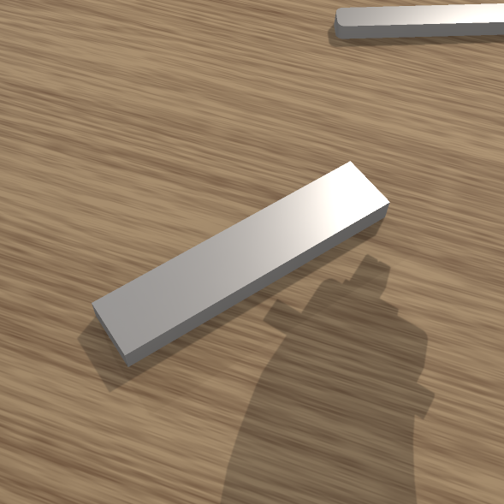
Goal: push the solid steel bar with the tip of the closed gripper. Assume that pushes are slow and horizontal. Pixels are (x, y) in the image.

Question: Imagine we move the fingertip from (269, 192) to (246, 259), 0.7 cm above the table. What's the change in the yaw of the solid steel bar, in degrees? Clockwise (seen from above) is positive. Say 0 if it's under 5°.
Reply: 10
